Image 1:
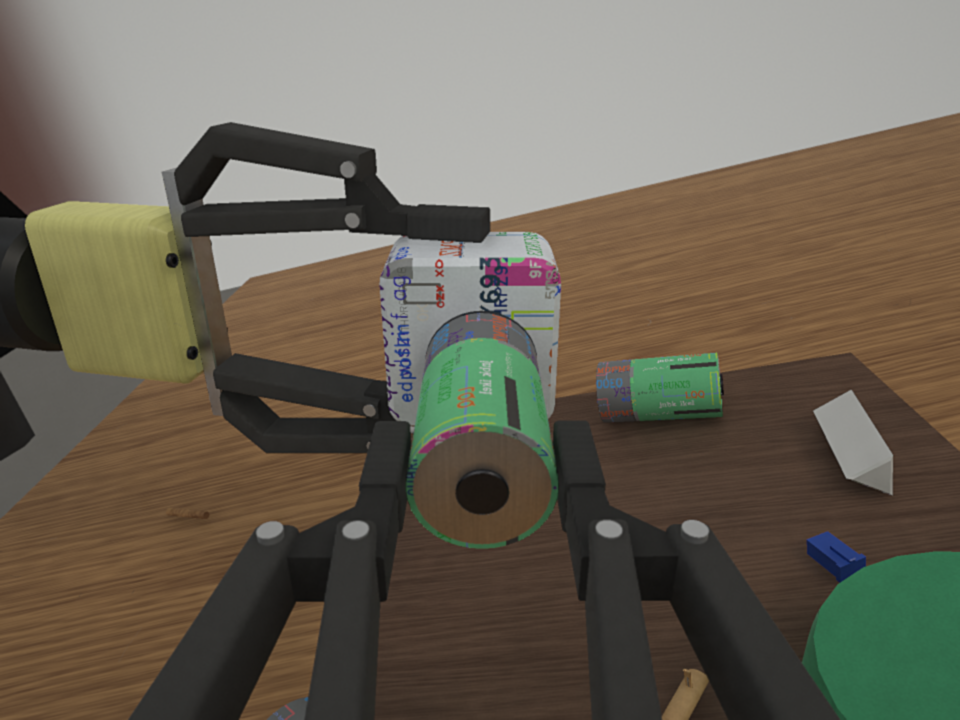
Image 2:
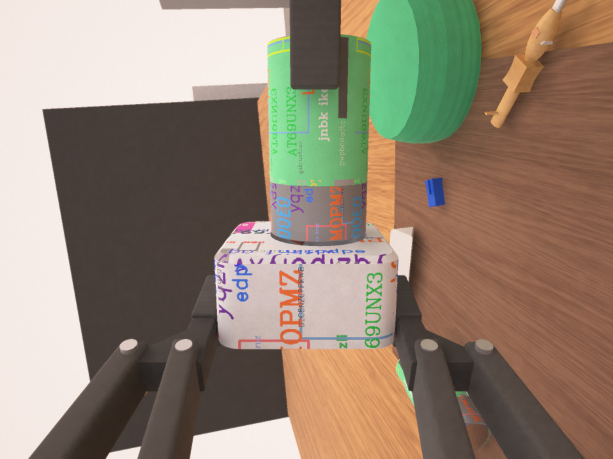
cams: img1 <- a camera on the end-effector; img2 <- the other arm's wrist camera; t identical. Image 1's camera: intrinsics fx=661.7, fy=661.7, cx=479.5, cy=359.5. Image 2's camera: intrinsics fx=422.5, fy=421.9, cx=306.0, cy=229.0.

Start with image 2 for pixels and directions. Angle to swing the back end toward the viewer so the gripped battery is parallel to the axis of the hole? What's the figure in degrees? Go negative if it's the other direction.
0
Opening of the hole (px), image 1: [481, 362]
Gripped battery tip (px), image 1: [481, 364]
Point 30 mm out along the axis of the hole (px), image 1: [481, 414]
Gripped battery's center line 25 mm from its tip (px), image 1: [481, 406]
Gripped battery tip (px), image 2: [318, 231]
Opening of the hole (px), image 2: [318, 233]
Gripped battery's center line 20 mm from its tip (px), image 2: [318, 173]
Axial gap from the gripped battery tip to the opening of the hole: 1 mm
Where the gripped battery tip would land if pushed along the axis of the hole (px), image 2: [318, 233]
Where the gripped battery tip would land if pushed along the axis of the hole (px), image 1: [481, 362]
